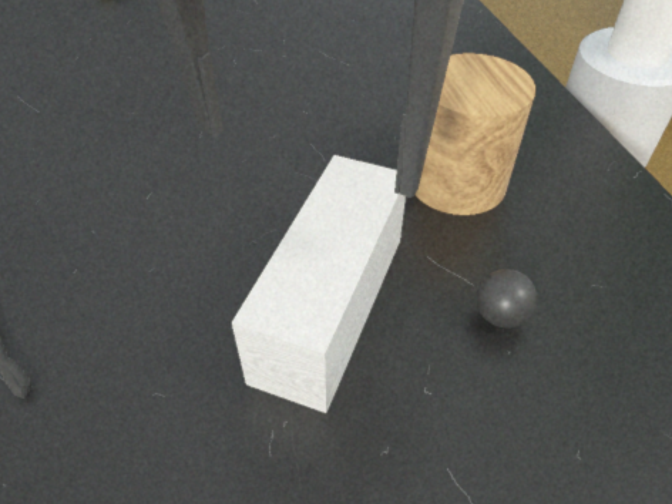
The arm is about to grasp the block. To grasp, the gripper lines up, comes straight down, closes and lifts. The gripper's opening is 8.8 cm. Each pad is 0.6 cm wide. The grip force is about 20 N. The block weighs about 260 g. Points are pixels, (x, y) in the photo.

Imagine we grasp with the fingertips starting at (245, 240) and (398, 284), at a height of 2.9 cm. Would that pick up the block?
Yes
